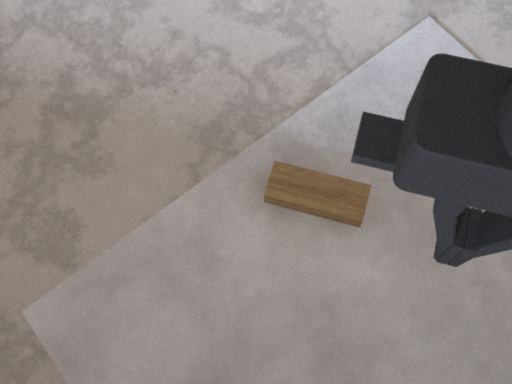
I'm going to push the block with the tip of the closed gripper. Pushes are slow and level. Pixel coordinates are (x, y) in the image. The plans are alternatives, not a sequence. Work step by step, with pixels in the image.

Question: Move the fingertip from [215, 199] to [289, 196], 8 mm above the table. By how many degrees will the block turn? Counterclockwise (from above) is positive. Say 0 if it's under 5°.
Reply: Center of mass: [316, 193]
Looking along the push, its line passes 1 mm right of the center of mass.
That leaves almost no lever to turn it.
Answer: 0

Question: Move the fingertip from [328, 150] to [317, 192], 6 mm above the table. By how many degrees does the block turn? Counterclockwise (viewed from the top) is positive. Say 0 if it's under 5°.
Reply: Center of mass: [316, 193]
The line of the push goes through the center of mass.
That leaves almost no lever to turn it.
Answer: 0

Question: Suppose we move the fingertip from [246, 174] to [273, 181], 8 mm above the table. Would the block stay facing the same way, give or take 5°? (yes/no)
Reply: Center of mass: [316, 193]
The line of the push goes through the center of mass.
That leaves almost no lever to turn it.
Answer: yes

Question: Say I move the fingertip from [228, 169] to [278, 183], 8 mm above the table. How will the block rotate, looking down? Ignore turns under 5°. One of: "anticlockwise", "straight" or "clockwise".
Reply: Center of mass: [316, 193]
The line of the push goes through the center of mass.
That leaves almost no lever to turn it.
Answer: straight

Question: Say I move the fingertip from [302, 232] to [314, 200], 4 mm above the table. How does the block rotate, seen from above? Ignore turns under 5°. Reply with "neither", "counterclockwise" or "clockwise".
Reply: Center of mass: [316, 193]
The line of the push goes through the center of mass.
That leaves almost no lever to turn it.
Answer: neither

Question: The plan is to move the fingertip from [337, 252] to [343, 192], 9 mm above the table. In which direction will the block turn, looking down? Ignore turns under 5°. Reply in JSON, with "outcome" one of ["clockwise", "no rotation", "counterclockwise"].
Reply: Center of mass: [316, 193]
Looking along the push, its line passes 19 mm right of the center of mass.
Pushing on the right turns it counterclockwise.
Answer: {"outcome": "counterclockwise"}
